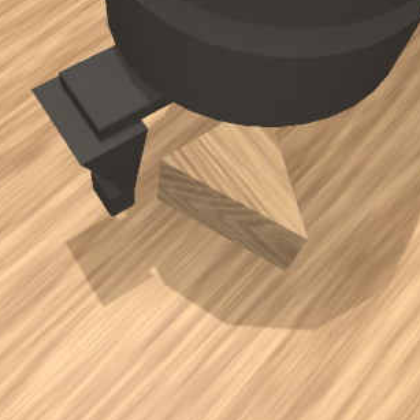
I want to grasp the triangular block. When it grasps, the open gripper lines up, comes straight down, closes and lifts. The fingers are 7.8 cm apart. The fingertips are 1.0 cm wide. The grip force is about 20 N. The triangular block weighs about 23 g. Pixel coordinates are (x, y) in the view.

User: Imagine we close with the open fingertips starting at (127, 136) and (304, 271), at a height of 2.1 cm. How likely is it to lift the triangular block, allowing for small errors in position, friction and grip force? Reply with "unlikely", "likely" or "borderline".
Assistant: borderline
